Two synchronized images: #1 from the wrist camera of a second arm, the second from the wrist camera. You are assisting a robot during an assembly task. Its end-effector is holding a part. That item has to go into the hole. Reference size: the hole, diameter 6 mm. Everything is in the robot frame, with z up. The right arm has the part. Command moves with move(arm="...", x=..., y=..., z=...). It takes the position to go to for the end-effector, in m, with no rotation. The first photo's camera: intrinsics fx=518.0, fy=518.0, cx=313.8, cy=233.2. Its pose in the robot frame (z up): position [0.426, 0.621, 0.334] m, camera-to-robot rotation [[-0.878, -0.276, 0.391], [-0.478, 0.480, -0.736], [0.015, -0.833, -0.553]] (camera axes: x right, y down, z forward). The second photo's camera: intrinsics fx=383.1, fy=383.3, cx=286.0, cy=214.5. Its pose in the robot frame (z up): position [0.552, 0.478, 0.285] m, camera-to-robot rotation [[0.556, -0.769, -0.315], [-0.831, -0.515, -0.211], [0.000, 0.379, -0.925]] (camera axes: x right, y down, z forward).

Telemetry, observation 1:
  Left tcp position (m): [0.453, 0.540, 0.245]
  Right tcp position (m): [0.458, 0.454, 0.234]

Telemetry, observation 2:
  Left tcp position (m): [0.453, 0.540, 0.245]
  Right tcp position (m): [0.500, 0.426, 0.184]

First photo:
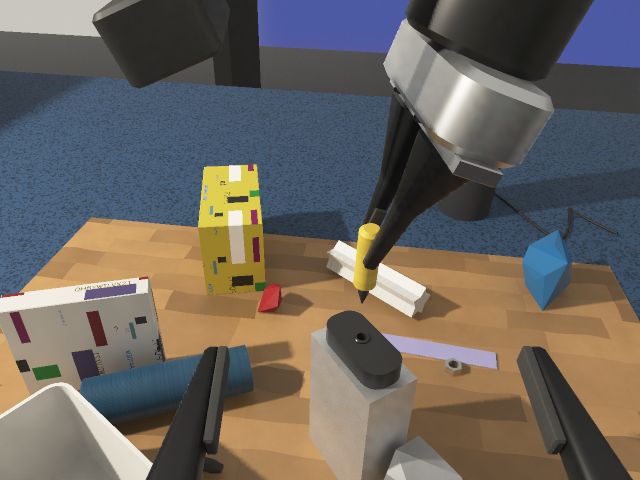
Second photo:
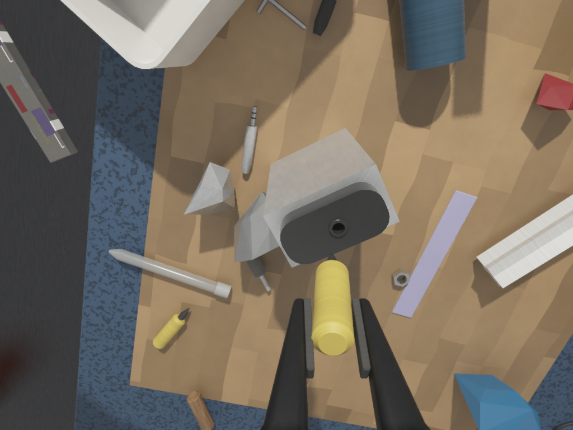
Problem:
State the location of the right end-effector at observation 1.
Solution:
[0.458, 0.454, 0.234]
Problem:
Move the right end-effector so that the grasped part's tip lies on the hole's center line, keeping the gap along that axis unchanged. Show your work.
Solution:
Now at [0.500, 0.426, 0.184]
Move by [0.001, -0.007, 0.000]
x: 0.500 + 0.001 = 0.501
y: 0.426 - 0.007 = 0.419
z: 0.184 + 0.000 = 0.184
Answer: move(arm="right", x=0.501, y=0.419, z=0.184)
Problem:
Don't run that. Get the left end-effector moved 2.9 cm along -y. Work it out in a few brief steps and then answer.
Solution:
Now at [0.453, 0.540, 0.245]
Move by [0.000, -0.029, 0.000]
x: 0.453 + 0.000 = 0.453
y: 0.540 - 0.029 = 0.511
z: 0.245 + 0.000 = 0.245
Answer: move(arm="left", x=0.453, y=0.511, z=0.245)
